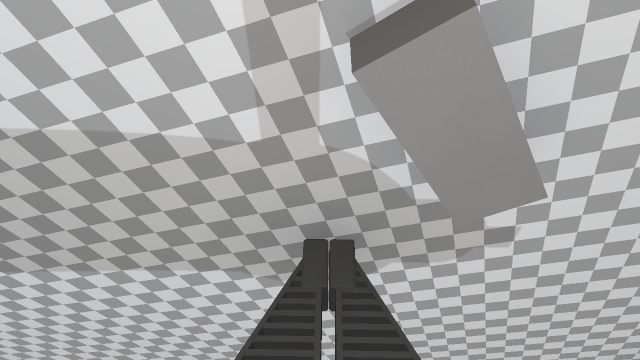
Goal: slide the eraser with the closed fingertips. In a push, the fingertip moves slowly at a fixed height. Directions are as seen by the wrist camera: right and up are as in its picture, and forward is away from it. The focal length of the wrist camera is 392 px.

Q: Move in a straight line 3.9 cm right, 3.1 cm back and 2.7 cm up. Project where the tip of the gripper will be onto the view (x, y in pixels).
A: (481, 173)

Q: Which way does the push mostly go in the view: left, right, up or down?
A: right

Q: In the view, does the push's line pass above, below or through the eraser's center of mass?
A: Below it

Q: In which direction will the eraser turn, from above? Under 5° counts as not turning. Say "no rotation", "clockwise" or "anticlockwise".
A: anticlockwise

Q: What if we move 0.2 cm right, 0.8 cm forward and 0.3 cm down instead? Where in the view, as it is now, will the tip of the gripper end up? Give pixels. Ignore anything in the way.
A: (332, 257)

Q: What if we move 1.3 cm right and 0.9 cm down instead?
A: (366, 278)

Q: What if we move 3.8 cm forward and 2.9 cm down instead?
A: (326, 302)
